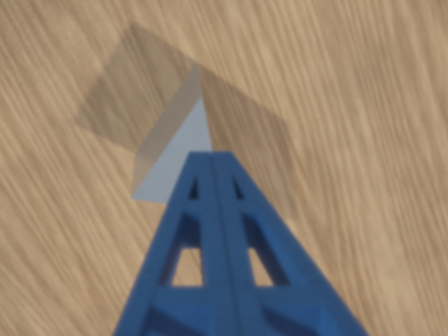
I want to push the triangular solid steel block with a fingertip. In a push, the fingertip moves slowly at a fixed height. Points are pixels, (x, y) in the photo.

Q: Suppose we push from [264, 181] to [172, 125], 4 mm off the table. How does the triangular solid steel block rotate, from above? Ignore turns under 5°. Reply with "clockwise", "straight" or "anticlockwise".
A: clockwise
